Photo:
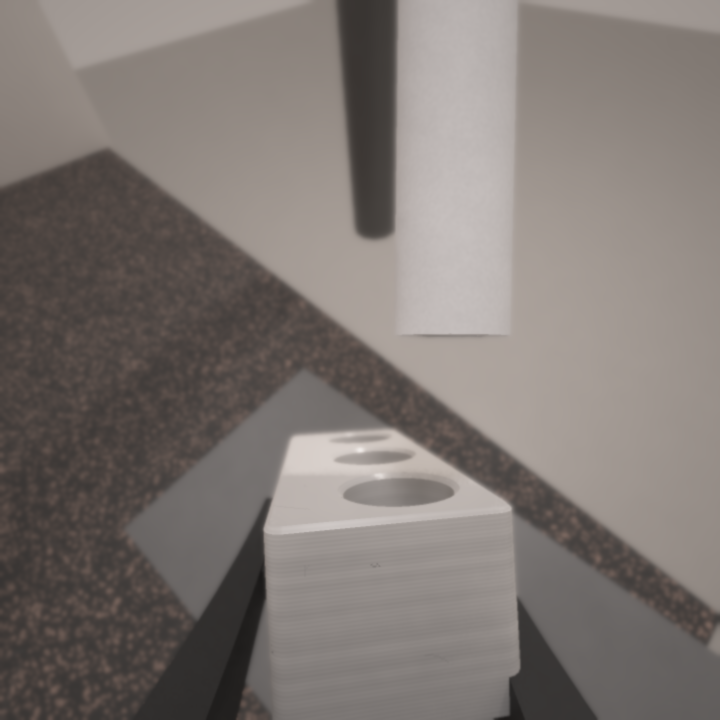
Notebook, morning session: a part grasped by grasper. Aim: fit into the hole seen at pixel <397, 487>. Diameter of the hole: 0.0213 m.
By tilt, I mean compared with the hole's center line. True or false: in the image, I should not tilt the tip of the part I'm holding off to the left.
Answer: True
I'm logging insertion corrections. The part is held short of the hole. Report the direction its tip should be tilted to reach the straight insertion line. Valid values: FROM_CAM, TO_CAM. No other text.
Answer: TO_CAM
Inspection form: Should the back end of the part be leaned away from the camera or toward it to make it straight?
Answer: The back end should be leaned 3° away from the camera.
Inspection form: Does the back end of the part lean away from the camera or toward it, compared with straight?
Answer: The back end leans 3° toward the camera.
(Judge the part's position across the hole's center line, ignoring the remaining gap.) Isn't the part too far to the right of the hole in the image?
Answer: Yes
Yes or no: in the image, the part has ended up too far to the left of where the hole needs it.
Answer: No
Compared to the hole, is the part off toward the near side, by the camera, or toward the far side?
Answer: Toward the near side, 2.4 mm.
